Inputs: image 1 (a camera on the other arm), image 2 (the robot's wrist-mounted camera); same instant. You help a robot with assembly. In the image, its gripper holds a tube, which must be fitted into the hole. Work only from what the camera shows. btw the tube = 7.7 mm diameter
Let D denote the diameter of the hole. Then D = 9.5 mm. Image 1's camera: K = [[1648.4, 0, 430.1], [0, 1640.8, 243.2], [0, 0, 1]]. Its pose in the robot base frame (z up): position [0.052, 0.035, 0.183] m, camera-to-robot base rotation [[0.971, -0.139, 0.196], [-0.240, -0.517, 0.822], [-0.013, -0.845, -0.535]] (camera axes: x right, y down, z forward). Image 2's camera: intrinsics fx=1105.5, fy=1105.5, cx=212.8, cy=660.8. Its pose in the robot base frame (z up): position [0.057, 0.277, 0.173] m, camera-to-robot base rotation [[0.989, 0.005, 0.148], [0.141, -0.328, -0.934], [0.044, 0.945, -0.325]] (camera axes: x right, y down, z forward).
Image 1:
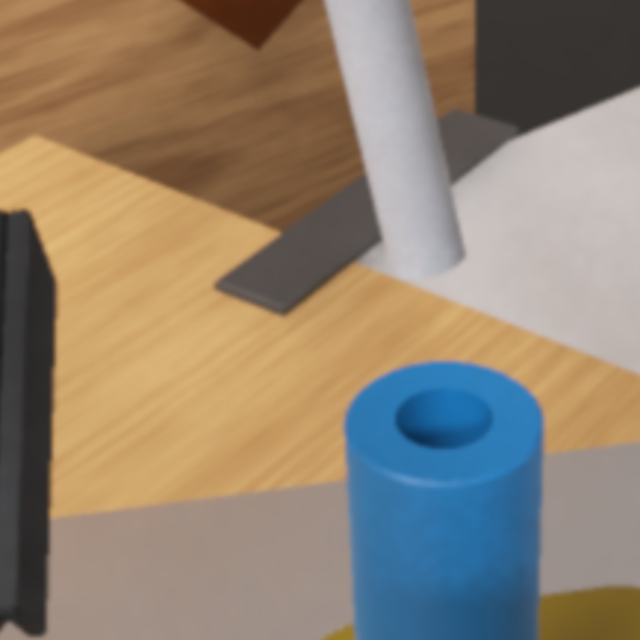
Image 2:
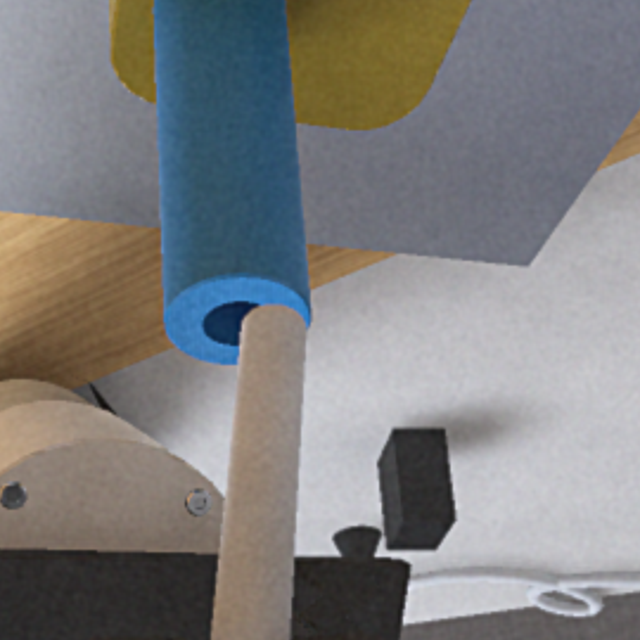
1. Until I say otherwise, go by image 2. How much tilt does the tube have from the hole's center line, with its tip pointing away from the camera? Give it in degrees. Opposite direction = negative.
12.6

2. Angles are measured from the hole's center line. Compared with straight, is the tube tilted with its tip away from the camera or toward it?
It's tilted with its tip away from the camera.

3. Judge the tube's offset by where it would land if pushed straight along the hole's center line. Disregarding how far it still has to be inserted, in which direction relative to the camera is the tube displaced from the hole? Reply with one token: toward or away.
toward

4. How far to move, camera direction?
11.9 mm away from the camera.

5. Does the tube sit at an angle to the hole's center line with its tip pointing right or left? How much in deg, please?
6.2 deg right

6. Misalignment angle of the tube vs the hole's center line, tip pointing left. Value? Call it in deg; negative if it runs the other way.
-6.2
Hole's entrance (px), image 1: (444, 418)
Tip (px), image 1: (428, 261)
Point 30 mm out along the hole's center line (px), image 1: (440, 145)
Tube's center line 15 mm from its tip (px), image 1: (395, 122)
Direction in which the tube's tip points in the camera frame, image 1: [0.21, 0.90, 0.39]
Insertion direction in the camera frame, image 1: [0.01, 0.84, 0.54]
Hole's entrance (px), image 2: (238, 324)
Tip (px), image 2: (274, 330)
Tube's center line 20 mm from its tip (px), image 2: (264, 459)
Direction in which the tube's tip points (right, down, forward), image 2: [0.08, -0.85, 0.51]
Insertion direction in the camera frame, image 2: [-0.04, -0.94, 0.33]
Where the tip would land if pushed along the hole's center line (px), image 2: (269, 260)
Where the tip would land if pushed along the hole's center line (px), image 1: (429, 341)
